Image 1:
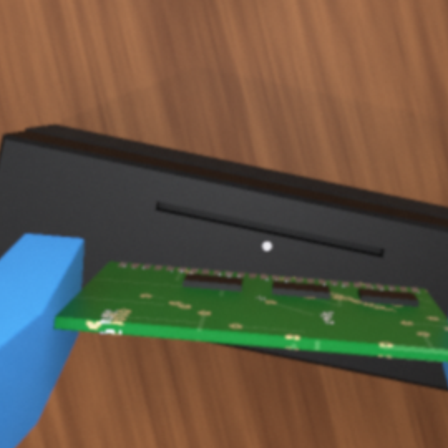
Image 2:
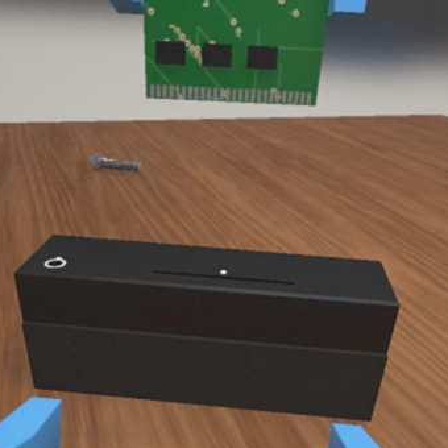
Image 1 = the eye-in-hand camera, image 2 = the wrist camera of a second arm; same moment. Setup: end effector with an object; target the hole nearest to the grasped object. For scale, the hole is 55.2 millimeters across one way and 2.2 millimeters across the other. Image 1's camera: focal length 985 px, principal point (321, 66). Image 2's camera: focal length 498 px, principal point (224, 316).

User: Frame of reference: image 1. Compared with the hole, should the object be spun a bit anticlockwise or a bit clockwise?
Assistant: clockwise
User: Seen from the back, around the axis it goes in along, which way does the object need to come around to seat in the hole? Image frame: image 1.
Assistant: Clockwise
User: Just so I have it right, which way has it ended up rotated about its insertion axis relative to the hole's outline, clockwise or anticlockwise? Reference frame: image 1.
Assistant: Anticlockwise
